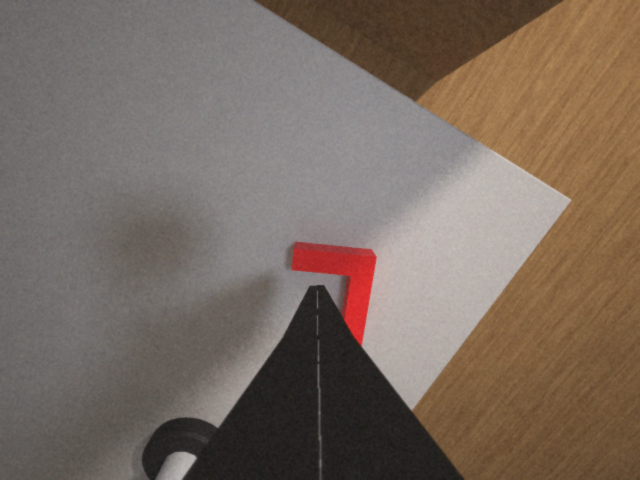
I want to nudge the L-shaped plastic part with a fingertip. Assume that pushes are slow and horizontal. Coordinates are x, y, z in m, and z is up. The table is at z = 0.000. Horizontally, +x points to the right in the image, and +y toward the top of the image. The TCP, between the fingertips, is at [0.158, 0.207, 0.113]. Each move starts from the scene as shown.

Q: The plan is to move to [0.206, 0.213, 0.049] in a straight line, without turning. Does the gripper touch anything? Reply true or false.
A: false

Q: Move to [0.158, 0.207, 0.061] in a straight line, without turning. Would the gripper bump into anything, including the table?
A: No.

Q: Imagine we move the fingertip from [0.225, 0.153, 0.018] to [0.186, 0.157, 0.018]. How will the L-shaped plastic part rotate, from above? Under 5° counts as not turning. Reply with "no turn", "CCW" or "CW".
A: CW

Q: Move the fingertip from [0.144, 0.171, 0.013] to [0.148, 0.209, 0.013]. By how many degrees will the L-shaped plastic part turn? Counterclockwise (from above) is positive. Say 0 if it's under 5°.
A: -29

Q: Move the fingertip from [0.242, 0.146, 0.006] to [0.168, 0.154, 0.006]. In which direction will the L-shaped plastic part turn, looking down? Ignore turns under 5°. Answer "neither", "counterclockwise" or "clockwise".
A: clockwise

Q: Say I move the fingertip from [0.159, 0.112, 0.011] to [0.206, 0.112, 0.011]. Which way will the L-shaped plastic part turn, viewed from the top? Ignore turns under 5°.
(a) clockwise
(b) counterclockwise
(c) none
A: b

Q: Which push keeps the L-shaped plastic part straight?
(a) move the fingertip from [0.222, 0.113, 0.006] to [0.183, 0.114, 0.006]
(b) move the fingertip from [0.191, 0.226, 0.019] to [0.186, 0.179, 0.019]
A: (b)

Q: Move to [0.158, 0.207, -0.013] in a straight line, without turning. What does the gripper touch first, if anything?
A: The L-shaped plastic part

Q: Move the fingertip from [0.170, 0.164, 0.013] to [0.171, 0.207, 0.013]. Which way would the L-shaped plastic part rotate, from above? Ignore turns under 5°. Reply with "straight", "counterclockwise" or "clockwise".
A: clockwise

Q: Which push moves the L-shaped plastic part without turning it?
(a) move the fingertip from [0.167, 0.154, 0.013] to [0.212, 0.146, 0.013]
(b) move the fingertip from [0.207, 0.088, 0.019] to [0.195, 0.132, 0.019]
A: (b)
